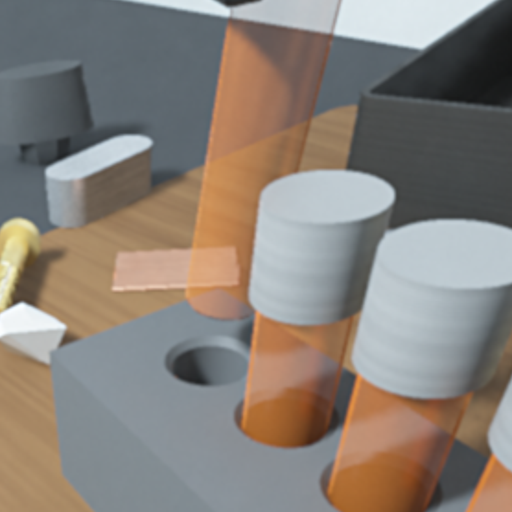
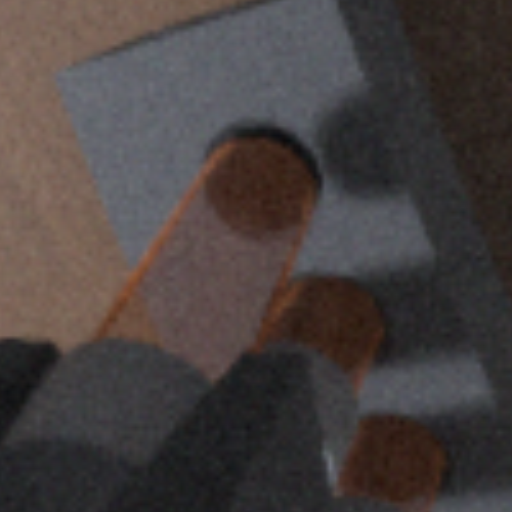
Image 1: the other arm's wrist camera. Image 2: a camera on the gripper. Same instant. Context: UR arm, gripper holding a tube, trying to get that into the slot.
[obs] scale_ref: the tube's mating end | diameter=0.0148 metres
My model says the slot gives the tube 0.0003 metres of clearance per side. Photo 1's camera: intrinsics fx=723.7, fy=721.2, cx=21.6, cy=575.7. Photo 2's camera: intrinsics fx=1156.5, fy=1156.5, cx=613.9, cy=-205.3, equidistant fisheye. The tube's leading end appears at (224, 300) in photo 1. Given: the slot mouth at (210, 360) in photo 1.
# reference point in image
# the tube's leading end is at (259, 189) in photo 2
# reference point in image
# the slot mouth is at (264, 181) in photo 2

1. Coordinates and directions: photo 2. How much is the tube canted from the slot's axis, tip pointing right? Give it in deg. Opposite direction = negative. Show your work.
Tip at (259, 189)
50 mm back along its center line: (150, 405)
If it were straight, that would be at (105, 351)
The difference has a component of 37.6 px right
At about 10.66 px/mm, that's 37.6 / 10.66 = 3.5 mm
Its back end leans asin(3.5 / 50) = 4° that way, so its tip points left
So: -4
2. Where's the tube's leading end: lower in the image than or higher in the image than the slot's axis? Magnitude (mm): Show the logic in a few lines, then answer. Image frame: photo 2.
Tip at (259, 189), slot at (264, 181)
Gap along the axis ≈ 11.1 mm
Pushed straight in, it lands at (282, 165)
Its miss has a component of 16.9 px toward the top of the picture
Scale that way ≈ 7.05 px/mm
Offset = 16.9 / 7.05 = 2.4 mm
So: higher, 2.4 mm
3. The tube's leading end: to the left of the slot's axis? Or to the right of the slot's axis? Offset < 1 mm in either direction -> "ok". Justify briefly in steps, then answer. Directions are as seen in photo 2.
Tip at (259, 189), slot at (264, 181)
Gap along the axis ≈ 11.1 mm
Pushed straight in, it lands at (282, 165)
Its miss has a component of 18.1 px right
Scale that way ≈ 7.11 px/mm
Offset = 18.1 / 7.11 = 2.5 mm
So: right
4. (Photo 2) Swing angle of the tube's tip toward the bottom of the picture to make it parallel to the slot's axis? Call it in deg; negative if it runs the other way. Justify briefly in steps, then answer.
Tip at (259, 189)
50 mm back along its center line: (150, 405)
If it were straight, that would be at (105, 351)
The difference has a component of 50.7 px toward the bottom of the picture
At about 10.21 px/mm, that's 50.7 / 10.21 = 5.0 mm
Its back end leans asin(5.0 / 50) = 6° that way, so its tip points toward the top of the picture
So: +6
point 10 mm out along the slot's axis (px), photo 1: (214, 314)
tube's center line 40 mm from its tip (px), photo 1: (274, 56)
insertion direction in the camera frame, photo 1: [0.12, 0.66, 0.74]
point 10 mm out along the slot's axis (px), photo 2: (243, 203)
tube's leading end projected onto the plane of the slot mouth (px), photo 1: (219, 351)
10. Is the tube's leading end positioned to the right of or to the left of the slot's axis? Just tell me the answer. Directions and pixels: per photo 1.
right
